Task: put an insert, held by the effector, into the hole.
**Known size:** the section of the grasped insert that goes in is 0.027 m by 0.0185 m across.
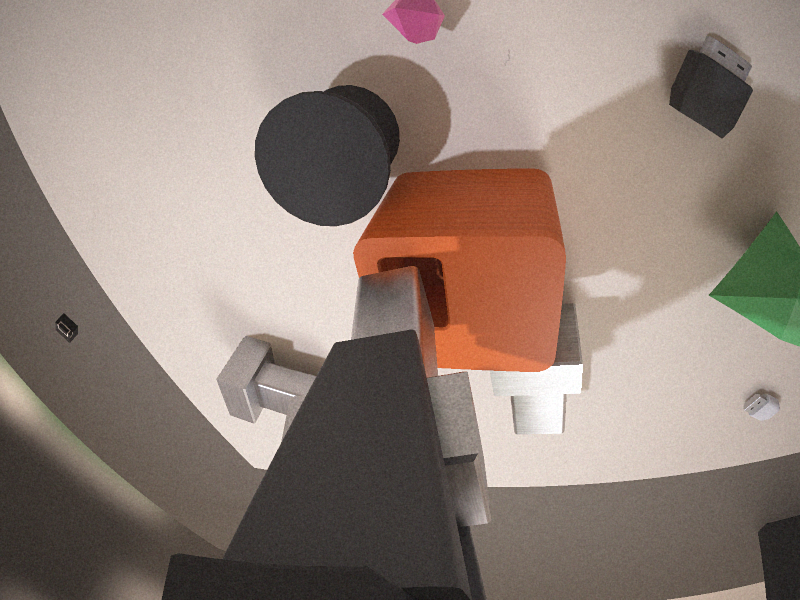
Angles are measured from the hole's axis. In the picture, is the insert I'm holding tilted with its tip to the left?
Yes
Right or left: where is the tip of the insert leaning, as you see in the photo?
left
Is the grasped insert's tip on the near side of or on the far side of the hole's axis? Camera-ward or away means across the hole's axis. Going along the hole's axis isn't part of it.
Far side
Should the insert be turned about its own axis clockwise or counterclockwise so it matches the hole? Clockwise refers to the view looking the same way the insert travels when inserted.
Clockwise
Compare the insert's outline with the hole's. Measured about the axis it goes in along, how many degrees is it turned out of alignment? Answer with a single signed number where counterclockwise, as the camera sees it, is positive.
+4.4 degrees
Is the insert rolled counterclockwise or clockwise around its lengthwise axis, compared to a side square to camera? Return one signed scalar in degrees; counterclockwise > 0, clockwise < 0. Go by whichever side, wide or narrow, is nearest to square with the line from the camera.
+14.3
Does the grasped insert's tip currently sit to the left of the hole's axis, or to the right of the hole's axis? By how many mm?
4 mm left
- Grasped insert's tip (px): [397, 304]
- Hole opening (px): [415, 295]
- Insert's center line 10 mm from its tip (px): [397, 327]
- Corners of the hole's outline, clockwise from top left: [378, 259], [440, 259], [448, 329], [393, 327]
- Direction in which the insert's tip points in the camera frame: [0.00, -0.65, 0.76]
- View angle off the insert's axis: 41.6°
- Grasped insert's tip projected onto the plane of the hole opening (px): [401, 295]
